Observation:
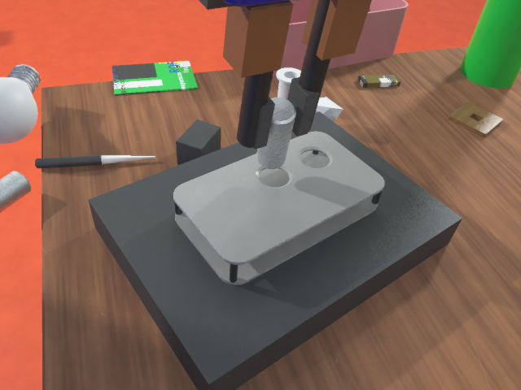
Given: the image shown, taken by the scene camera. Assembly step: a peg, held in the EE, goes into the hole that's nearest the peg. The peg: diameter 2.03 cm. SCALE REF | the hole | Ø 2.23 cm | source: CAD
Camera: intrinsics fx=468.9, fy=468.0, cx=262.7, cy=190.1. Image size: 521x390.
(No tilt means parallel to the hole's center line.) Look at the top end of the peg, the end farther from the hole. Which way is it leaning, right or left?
Right
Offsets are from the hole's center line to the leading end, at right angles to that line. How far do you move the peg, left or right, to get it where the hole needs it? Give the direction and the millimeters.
3.7 mm right
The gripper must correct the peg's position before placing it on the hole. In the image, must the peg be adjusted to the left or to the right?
To the right
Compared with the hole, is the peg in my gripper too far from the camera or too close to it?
It's too far from the camera.
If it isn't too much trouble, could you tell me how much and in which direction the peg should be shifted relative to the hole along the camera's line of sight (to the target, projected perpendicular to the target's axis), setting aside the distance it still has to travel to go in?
2.2 mm toward the camera
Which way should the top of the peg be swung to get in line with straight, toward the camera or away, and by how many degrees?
Away from the camera, 17°
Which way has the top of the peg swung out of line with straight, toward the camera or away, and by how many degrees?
Toward the camera, 17°
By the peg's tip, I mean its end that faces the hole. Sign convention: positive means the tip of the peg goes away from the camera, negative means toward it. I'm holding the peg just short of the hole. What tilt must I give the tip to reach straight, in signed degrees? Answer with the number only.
-17
